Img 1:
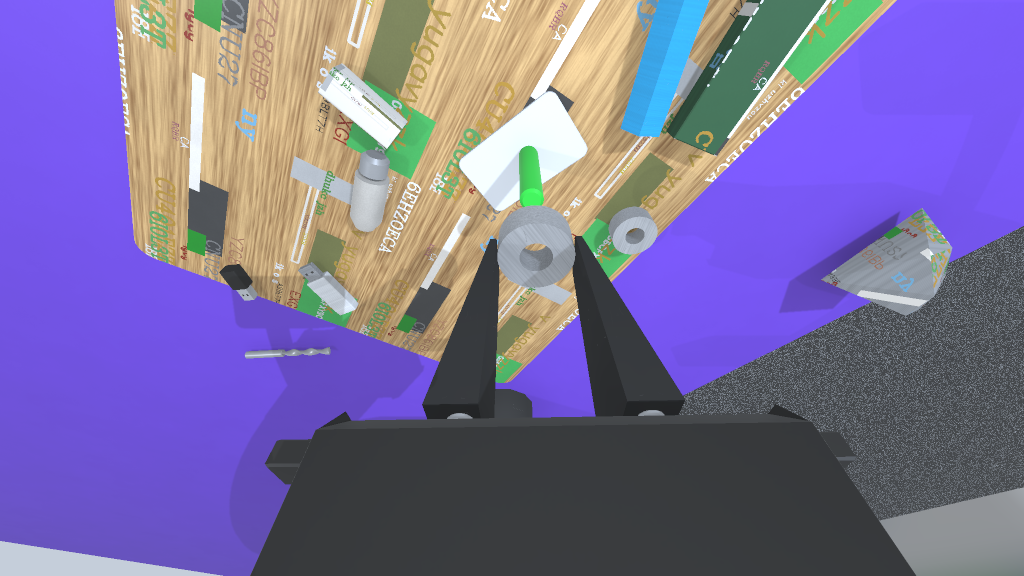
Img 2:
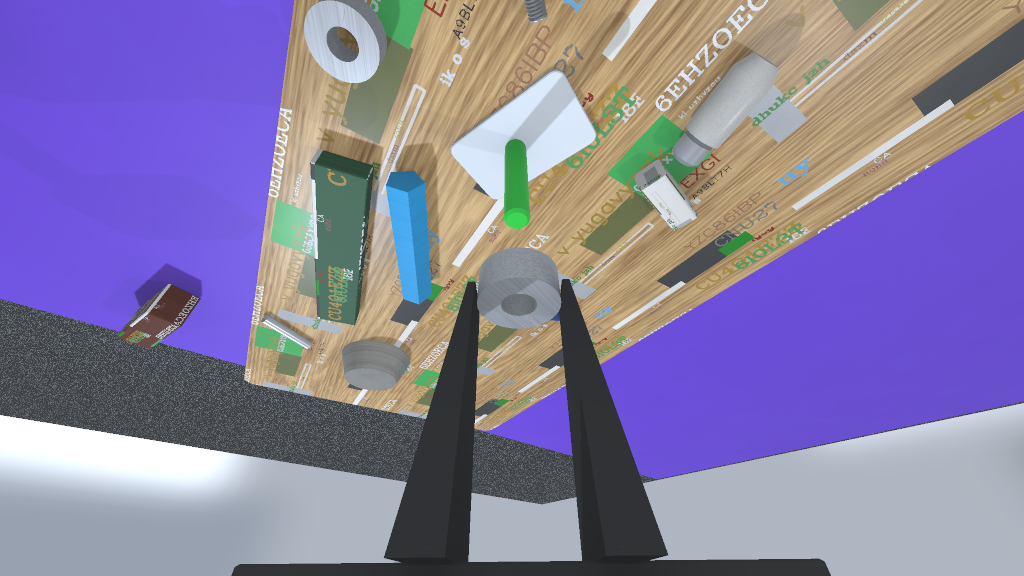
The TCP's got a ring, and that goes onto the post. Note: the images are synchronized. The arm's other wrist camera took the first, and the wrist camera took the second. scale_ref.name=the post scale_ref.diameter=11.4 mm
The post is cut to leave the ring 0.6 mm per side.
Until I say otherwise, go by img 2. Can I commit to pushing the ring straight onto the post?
Yes. It's lined up and straight, so guide it straight on.
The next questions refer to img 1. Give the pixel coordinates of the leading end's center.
[534, 237]
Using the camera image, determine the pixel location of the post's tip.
[531, 201]
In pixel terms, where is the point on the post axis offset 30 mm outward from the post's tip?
[534, 235]
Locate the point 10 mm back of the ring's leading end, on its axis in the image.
[535, 251]
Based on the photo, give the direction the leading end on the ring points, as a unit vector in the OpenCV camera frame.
[0.01, -0.64, 0.77]
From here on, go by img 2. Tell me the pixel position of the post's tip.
[517, 220]
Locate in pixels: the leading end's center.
[518, 275]
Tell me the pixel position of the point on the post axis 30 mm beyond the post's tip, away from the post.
[518, 272]
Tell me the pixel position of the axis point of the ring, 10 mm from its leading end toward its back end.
[518, 296]
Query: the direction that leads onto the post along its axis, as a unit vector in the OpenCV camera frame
[-0.01, -0.76, 0.65]
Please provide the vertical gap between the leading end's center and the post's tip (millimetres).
32
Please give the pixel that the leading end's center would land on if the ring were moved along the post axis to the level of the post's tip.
[517, 220]
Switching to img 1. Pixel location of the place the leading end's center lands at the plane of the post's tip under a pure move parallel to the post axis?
[531, 201]
